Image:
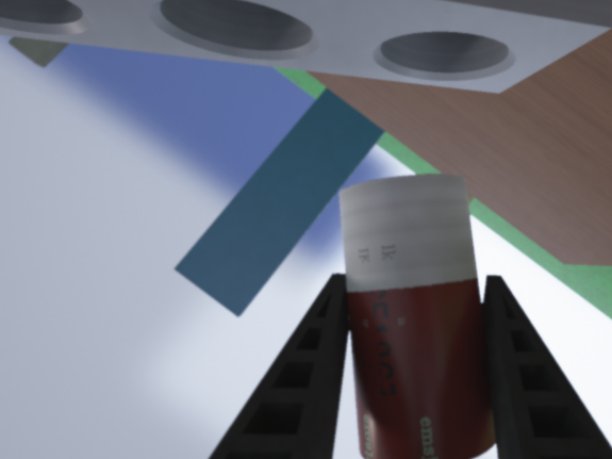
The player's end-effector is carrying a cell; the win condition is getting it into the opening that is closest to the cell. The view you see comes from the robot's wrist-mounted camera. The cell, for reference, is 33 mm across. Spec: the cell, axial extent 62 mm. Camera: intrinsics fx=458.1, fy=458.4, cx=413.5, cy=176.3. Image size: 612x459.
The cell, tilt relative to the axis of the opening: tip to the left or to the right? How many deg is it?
left, 9°

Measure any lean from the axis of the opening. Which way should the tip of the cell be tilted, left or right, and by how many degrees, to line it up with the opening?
Right, 9 degrees

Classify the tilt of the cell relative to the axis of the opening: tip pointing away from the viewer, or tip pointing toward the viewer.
away

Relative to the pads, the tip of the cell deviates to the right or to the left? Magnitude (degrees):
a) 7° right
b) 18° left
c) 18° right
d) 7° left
d

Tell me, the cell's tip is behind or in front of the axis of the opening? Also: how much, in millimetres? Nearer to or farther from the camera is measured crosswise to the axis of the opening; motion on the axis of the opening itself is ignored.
in front, 3 mm

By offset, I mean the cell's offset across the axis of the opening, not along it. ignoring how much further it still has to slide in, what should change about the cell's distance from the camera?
make it farther
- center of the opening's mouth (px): (443, 60)
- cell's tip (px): (402, 186)
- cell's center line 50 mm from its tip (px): (424, 390)
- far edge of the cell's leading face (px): (405, 196)
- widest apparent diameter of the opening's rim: 128 px
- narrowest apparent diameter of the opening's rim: 44 px
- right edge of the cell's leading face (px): (465, 180)
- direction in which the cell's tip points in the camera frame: [-0.11, -0.98, 0.19]

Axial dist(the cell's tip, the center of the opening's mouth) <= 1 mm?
no
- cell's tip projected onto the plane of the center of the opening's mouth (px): (408, 54)
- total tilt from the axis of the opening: 11°
